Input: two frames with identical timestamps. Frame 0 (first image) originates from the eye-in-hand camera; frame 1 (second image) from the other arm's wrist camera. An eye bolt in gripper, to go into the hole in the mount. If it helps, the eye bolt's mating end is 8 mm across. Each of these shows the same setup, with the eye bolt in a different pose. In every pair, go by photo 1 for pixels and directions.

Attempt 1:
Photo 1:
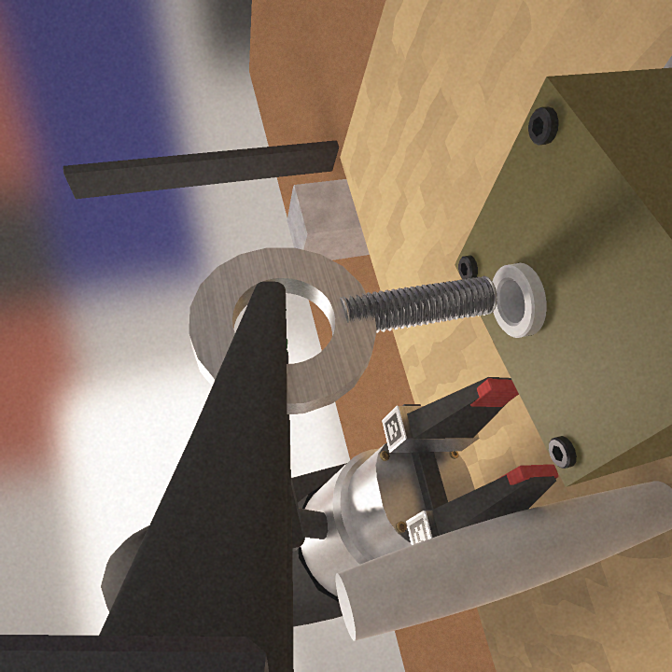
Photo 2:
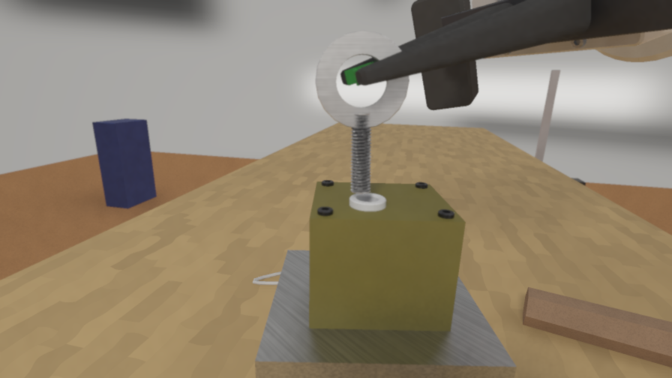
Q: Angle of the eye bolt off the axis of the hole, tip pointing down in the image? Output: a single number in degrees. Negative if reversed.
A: 2
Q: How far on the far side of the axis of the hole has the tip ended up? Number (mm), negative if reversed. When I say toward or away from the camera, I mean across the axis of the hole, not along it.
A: 3
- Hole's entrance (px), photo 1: (509, 301)
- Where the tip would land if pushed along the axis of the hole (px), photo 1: (500, 292)
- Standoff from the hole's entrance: 3 mm

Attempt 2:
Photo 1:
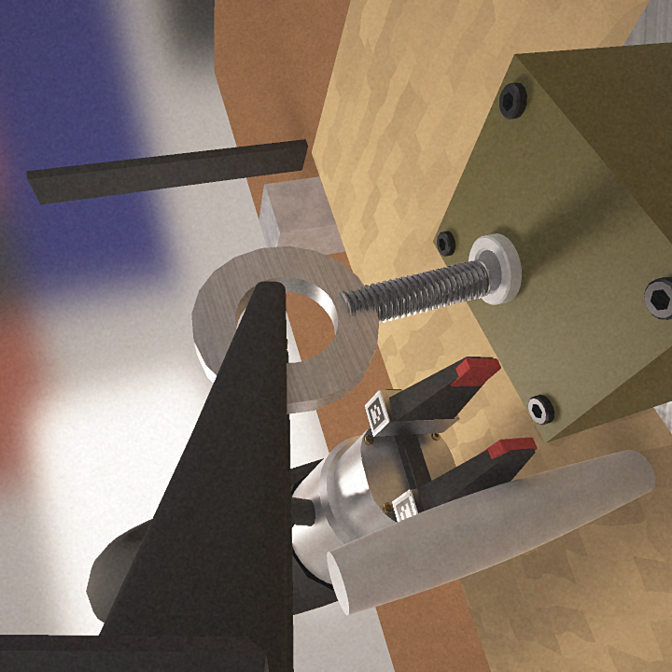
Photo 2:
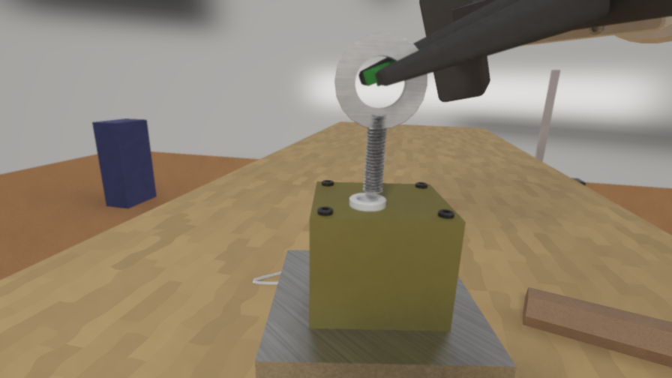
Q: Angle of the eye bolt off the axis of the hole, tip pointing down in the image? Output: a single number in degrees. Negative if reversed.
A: -1
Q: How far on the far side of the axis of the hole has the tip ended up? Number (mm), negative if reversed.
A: -2
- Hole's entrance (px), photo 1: (487, 270)
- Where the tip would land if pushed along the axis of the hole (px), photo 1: (492, 275)
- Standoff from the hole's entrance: 3 mm

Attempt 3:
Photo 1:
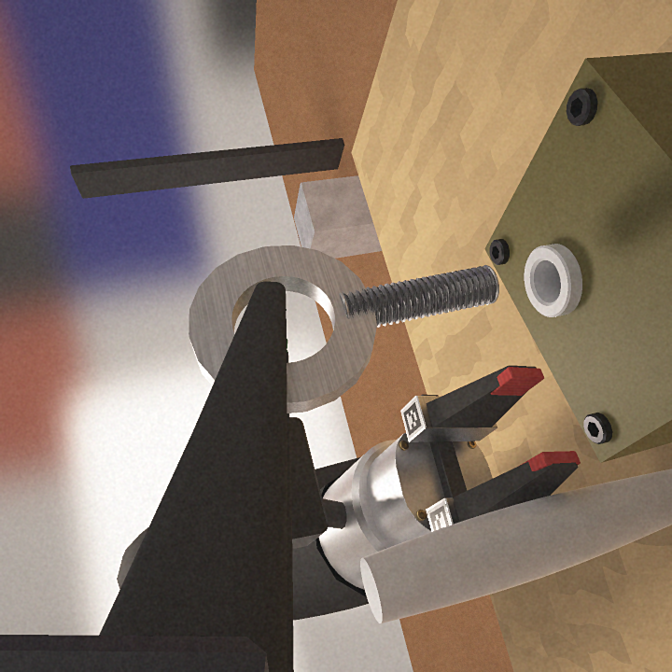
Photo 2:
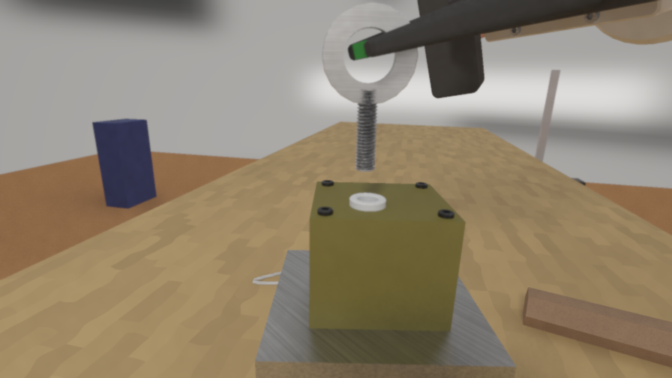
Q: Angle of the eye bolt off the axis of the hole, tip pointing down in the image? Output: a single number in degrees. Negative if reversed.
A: -1
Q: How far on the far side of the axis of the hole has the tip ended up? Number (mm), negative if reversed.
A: 1
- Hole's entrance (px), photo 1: (544, 282)
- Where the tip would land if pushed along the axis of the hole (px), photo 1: (541, 275)
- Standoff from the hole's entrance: 12 mm

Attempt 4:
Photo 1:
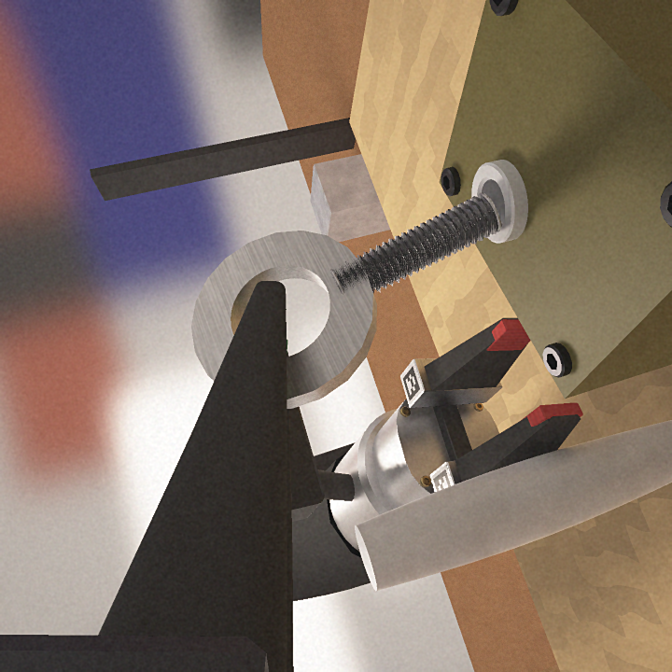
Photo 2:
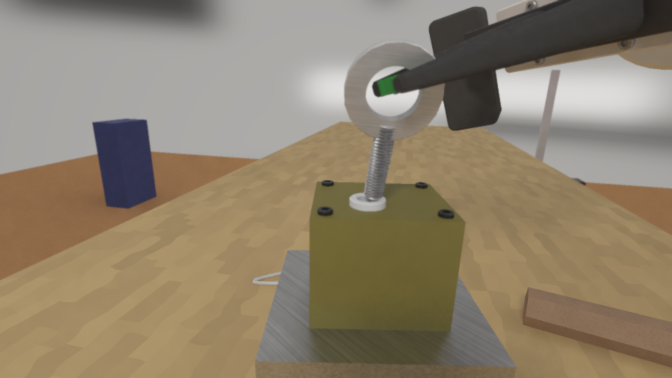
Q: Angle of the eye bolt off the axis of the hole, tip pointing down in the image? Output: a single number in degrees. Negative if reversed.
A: -13
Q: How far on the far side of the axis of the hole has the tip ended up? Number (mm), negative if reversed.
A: -2
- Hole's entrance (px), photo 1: (490, 204)
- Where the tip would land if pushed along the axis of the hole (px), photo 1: (496, 210)
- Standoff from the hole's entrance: 1 mm
